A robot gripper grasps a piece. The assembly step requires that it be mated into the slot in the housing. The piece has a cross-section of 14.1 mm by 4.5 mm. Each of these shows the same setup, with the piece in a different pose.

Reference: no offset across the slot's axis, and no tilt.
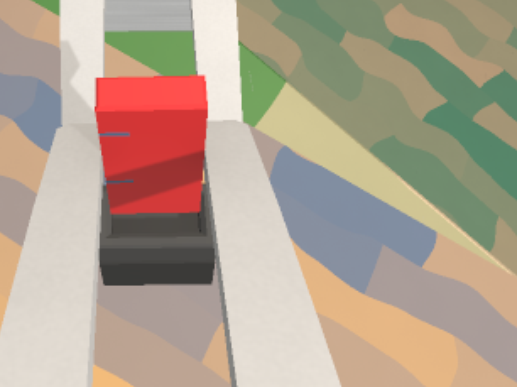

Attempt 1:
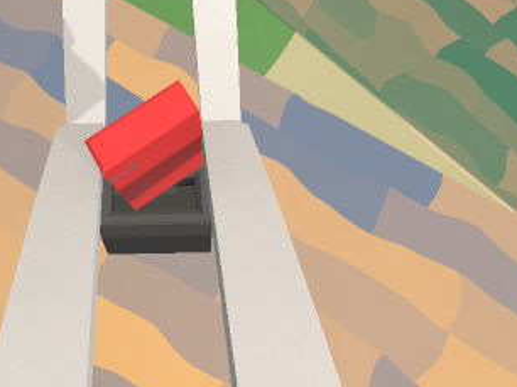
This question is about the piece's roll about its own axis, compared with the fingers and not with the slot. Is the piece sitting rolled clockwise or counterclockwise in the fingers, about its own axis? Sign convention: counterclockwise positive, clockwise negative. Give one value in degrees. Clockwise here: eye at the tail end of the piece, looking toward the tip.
+30
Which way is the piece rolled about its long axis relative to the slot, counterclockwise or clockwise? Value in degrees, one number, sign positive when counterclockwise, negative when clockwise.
+30
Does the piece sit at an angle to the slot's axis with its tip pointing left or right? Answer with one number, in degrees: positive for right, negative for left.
+4

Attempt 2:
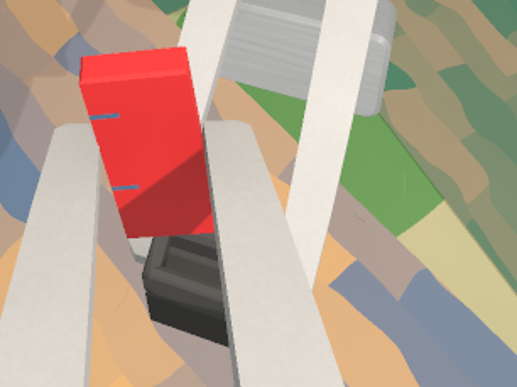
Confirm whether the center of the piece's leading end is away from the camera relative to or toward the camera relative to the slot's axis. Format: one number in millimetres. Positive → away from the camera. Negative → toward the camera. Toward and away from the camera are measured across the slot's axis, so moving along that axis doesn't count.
+1.9
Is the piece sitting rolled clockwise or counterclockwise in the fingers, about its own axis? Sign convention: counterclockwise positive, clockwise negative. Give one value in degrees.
-1
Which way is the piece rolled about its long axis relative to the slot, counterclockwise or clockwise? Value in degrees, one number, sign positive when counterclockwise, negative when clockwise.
+19
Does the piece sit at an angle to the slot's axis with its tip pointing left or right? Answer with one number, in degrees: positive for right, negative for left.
+4
